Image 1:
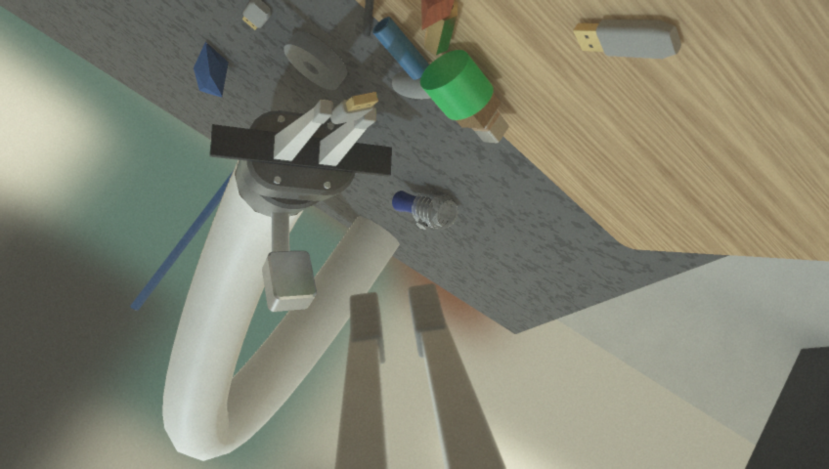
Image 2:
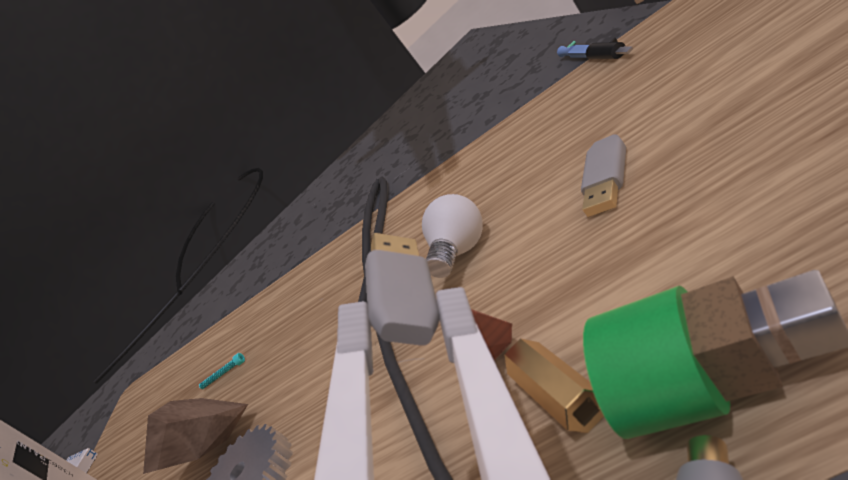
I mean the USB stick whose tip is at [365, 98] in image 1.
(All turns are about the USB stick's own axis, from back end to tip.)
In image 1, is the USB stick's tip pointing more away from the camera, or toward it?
Toward
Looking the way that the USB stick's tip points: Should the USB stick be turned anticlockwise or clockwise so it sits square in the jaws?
Anticlockwise
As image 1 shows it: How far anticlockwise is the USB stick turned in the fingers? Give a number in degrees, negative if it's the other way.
19
